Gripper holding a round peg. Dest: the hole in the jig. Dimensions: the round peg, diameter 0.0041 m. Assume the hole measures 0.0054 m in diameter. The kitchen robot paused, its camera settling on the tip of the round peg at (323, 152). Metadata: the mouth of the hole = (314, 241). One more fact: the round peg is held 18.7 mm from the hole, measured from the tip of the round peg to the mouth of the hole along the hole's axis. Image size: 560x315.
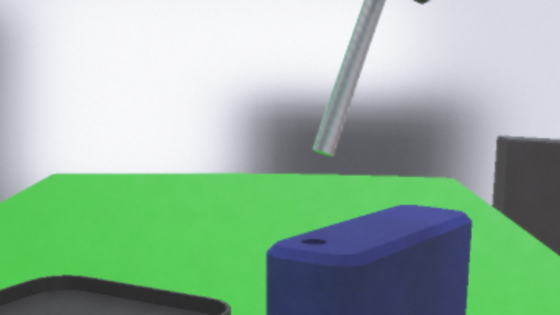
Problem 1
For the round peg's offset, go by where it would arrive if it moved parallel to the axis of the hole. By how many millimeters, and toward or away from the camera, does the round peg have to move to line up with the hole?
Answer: 8.0 mm away from the camera.
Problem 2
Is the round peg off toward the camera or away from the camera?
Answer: toward the camera
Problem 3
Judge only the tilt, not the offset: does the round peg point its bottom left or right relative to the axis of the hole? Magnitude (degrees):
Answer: 16 degrees left
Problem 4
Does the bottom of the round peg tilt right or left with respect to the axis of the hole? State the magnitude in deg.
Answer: 16 degrees left
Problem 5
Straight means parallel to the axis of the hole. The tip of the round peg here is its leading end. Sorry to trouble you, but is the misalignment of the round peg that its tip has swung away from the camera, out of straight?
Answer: No
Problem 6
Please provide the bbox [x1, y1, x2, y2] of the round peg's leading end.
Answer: [312, 149, 333, 156]
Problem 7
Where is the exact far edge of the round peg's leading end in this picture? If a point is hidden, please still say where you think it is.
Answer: (322, 153)
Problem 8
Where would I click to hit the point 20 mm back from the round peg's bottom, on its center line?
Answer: (356, 53)
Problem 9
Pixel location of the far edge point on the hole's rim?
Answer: (314, 239)
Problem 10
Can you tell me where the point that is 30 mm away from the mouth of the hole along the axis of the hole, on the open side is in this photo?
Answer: (319, 91)
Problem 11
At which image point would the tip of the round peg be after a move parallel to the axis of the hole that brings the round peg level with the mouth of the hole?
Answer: (319, 250)
